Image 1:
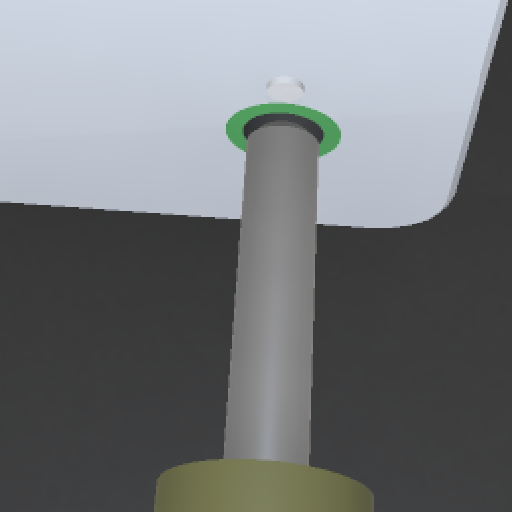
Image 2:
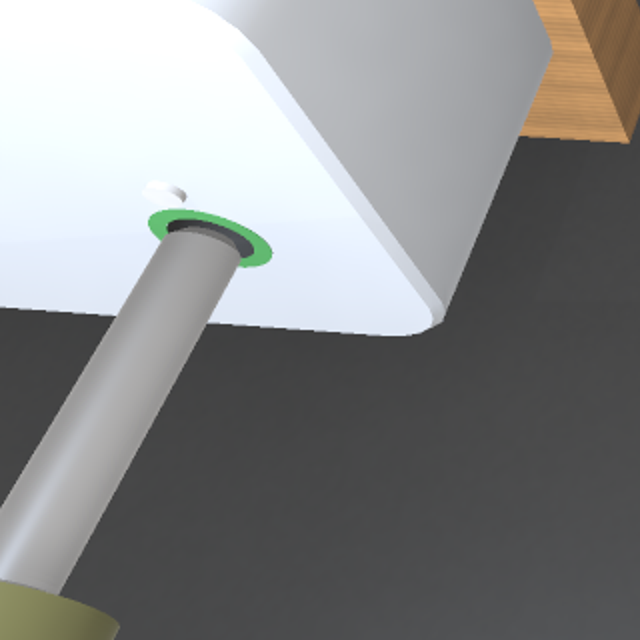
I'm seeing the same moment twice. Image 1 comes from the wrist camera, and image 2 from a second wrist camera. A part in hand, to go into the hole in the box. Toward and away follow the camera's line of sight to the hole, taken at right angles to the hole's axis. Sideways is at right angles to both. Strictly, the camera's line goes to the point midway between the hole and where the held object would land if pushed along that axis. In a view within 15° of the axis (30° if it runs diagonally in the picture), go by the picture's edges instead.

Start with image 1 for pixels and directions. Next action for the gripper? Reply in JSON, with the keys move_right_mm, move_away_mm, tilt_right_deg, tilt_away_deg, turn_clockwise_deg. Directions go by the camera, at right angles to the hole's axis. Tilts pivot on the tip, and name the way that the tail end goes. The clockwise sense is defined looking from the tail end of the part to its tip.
{"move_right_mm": 0.0, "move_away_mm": 0.2, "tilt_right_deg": 0, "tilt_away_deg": 0, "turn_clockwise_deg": 0}
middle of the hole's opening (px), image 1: [283, 132]
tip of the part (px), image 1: [283, 133]
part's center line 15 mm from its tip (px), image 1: [268, 422]
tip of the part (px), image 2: [208, 239]
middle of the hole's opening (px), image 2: [211, 238]
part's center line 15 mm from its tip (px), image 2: [40, 532]
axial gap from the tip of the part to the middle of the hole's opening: 0.2 mm
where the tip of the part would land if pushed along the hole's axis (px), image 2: [209, 237]
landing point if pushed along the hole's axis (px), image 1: [283, 131]
